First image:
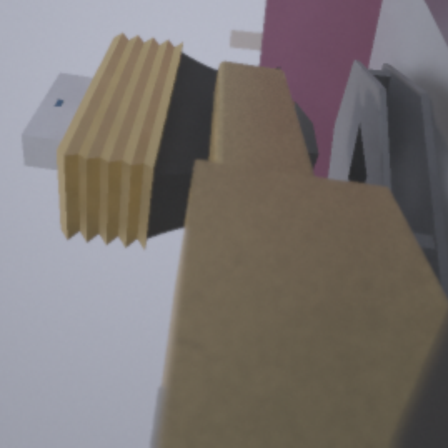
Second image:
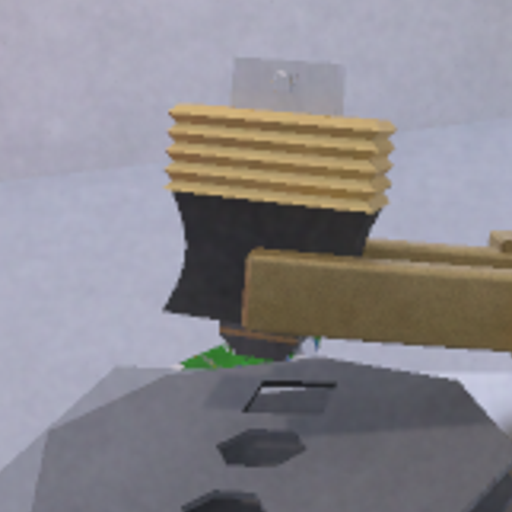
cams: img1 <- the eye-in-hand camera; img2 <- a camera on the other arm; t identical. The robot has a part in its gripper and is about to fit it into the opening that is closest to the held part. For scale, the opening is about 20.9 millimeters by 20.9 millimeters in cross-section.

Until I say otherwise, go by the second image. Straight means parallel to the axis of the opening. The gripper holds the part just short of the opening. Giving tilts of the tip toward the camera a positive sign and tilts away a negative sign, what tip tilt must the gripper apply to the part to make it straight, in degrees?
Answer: -5°

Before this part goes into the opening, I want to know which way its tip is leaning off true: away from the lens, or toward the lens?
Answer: Toward the lens

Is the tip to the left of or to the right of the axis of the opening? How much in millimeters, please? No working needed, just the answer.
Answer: Left, 5 mm

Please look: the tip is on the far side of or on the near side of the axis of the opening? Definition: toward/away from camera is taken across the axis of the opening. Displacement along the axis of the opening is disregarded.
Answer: Far side

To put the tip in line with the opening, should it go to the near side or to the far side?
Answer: Near side

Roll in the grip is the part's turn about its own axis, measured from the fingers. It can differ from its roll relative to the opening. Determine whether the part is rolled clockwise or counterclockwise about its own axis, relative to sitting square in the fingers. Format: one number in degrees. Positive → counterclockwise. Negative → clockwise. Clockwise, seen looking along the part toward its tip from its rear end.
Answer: -12

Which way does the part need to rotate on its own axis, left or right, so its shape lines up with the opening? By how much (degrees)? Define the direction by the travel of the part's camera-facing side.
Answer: Right, 1°

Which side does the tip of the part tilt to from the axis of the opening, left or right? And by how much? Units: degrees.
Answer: Left, 10°
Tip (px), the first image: (310, 154)
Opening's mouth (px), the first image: (356, 176)
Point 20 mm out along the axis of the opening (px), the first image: (281, 165)
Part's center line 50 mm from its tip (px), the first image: (132, 128)
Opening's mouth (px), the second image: (291, 397)
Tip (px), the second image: (266, 352)
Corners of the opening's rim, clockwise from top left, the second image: (263, 380), (338, 382), (322, 415), (241, 412)
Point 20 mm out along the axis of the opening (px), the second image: (285, 325)
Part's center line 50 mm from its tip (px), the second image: (282, 159)
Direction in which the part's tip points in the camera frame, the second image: [-0.08, 1.00, 0.04]
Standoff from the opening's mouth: 12 mm
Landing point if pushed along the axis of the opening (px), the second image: (269, 396)
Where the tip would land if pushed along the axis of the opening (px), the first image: (355, 160)

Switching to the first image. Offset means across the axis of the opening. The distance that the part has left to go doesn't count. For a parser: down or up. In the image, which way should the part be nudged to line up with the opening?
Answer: down

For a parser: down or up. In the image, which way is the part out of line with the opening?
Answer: up
